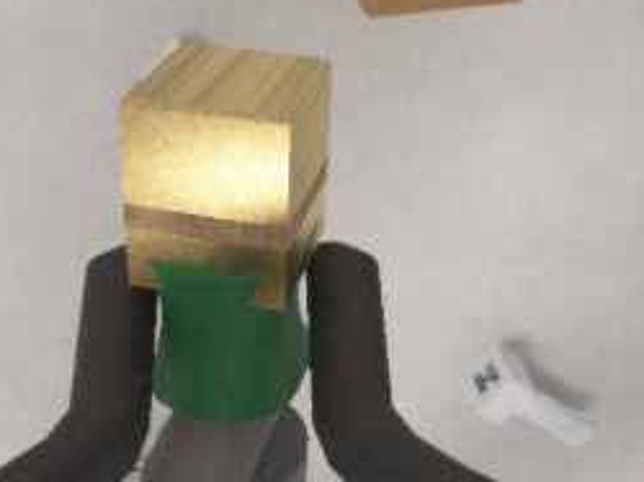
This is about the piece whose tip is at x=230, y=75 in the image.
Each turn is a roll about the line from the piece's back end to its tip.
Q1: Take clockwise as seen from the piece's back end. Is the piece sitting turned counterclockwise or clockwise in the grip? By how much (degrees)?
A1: Counterclockwise, 17°
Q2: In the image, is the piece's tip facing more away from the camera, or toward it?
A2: Toward
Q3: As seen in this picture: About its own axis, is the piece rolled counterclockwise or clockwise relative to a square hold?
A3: Clockwise
